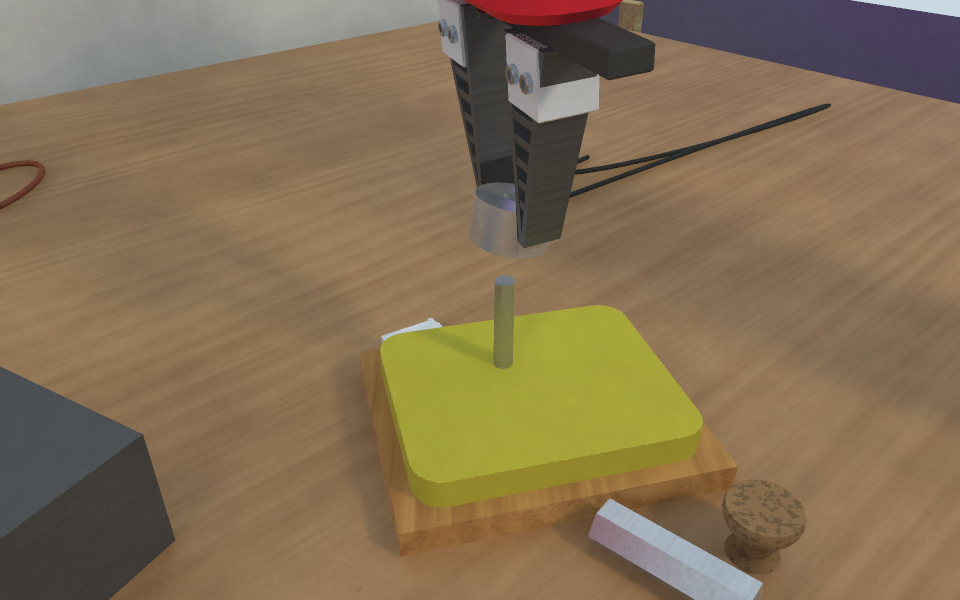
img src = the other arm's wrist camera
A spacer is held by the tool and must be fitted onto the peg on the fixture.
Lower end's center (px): (508, 241)
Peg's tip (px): (504, 280)
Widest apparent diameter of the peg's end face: 21 px
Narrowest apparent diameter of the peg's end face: 10 px
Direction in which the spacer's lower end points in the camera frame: [-0.16, 0.88, 0.46]
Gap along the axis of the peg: 11.3 mm
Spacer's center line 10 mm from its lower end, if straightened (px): (508, 211)
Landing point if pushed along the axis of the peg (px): (507, 273)

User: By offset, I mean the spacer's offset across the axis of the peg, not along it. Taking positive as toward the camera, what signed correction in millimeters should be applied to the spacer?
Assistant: +4.1 mm

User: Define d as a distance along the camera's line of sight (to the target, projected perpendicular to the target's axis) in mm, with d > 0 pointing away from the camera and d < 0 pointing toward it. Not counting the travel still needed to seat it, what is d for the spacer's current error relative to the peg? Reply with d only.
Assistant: 4.1

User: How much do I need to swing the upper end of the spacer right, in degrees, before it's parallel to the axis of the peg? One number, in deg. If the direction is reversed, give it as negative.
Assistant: -9

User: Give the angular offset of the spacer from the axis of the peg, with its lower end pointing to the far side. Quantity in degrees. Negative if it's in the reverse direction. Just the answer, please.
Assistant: -5

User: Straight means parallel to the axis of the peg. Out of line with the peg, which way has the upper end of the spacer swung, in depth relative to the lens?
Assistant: Away from the lens
